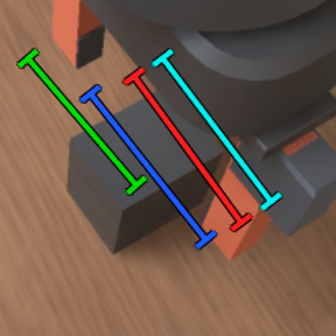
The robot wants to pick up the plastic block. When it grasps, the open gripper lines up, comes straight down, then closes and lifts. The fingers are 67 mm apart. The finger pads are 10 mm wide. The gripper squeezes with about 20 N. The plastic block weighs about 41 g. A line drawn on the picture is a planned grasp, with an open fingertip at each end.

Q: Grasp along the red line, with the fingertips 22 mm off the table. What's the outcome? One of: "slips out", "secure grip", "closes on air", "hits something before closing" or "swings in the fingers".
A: secure grip
